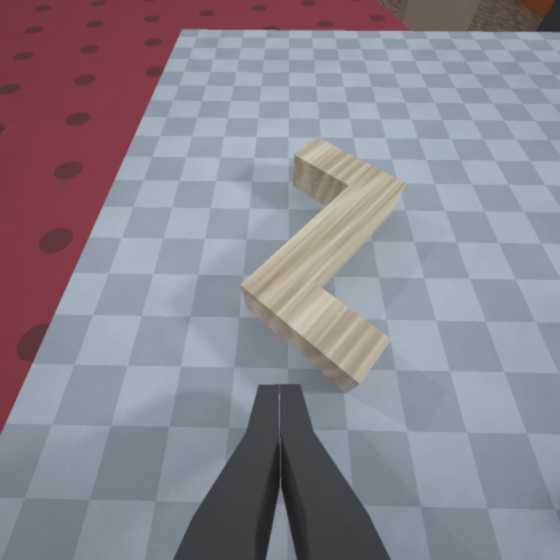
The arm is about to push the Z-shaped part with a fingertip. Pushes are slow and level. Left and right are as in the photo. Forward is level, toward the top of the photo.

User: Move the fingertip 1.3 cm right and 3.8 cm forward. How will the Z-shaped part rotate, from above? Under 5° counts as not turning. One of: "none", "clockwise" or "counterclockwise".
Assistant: none

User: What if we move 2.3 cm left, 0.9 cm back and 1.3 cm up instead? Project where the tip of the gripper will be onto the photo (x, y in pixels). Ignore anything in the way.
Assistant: [201, 435]

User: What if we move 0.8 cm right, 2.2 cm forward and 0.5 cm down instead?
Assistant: [298, 349]
